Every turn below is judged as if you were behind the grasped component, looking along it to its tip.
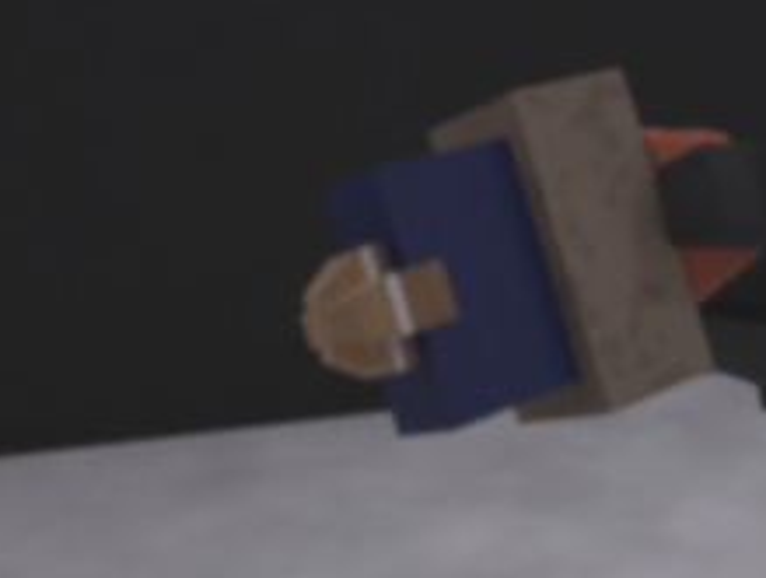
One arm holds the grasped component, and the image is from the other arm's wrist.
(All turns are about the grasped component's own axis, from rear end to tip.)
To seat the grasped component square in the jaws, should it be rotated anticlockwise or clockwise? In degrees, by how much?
Clockwise, 8 degrees
